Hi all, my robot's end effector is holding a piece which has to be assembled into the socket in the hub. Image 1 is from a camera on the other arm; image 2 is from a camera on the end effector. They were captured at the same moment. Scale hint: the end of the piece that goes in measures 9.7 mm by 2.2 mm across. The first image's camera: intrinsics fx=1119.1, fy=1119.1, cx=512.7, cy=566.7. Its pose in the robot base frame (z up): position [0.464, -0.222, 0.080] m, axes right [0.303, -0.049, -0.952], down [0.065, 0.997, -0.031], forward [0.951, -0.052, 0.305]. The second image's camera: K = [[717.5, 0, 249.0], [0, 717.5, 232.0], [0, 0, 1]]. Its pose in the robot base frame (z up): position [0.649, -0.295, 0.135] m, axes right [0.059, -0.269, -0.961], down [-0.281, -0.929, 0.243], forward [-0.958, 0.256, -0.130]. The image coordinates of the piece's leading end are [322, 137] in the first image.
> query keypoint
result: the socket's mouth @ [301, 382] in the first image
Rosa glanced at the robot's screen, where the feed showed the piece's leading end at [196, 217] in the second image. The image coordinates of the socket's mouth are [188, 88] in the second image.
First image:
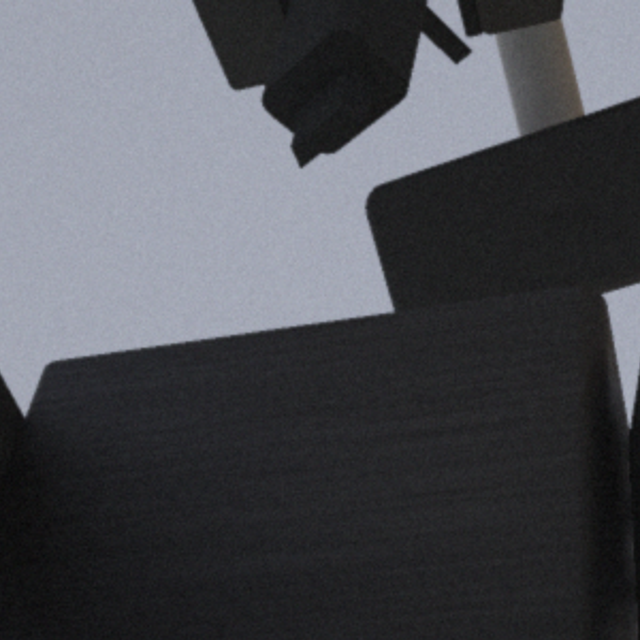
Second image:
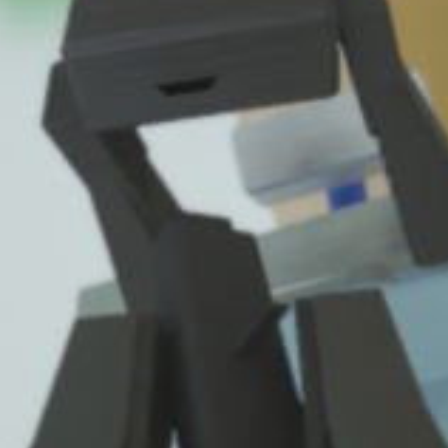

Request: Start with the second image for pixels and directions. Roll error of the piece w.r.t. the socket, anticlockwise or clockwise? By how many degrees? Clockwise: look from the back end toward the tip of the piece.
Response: 31° clockwise

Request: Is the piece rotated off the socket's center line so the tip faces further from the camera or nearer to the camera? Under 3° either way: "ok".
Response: Nearer

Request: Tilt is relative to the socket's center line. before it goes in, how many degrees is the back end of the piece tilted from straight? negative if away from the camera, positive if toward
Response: -5°

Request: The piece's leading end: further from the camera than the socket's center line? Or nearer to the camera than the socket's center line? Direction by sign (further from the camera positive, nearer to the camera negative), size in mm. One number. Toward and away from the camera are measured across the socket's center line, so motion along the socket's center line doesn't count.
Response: 4.2

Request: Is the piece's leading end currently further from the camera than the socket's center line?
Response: Yes

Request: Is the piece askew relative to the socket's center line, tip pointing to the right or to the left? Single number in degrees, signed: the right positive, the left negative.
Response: -7

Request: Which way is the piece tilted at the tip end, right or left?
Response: Left
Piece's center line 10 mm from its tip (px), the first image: [342, 64]
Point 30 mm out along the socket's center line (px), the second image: [193, 209]
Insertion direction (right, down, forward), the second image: [-0.09, -0.68, 0.73]
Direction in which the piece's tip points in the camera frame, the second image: [-0.20, -0.74, 0.65]
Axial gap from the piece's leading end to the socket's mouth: 26.8 mm
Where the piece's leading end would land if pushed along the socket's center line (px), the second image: [191, 110]
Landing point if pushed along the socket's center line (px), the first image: [279, 343]

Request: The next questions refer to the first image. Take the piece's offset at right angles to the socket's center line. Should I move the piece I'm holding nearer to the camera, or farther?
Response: I should move it farther.

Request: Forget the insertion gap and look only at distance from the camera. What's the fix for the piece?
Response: Move it away from the camera.
